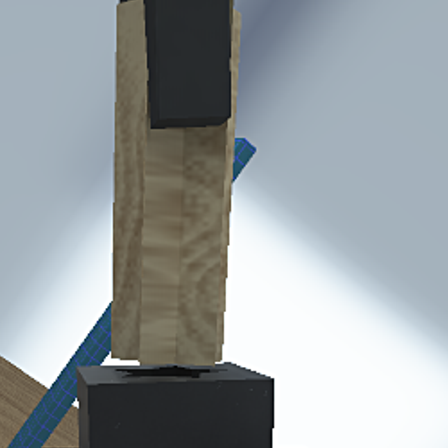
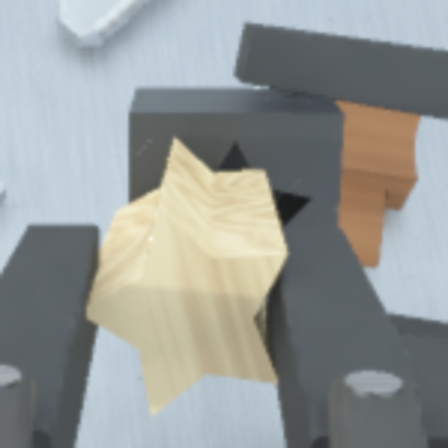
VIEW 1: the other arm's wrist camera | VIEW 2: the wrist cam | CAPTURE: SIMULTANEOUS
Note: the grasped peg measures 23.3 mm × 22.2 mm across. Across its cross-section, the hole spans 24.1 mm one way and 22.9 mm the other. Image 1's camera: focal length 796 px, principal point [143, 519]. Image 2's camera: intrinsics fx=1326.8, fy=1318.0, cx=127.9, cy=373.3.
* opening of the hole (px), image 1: [167, 371]
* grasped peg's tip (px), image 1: [169, 361]
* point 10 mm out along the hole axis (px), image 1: [167, 319]
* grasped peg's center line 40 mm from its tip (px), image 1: [177, 145]
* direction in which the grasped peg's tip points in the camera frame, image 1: [-0.03, 0.96, 0.26]
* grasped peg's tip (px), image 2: [196, 214]
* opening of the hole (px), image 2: [233, 222]
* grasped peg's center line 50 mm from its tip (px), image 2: [191, 287]
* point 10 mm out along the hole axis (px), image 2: [235, 237]
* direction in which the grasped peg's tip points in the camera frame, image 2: [0.06, -0.29, 0.96]
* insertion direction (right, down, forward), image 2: [0.04, -0.33, 0.94]
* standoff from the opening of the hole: 1.5 mm
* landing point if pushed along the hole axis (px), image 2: [196, 212]
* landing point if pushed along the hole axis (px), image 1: [169, 368]

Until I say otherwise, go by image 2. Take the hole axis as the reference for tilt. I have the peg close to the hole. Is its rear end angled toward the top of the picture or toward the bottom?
Top

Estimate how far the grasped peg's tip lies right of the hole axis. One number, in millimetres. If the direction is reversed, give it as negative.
-5.7

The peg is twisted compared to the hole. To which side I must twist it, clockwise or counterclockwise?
Clockwise

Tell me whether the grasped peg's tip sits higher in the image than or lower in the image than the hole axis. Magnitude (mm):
higher, 1.5 mm

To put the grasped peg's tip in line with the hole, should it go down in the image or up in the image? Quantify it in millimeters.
down, 1.5 mm
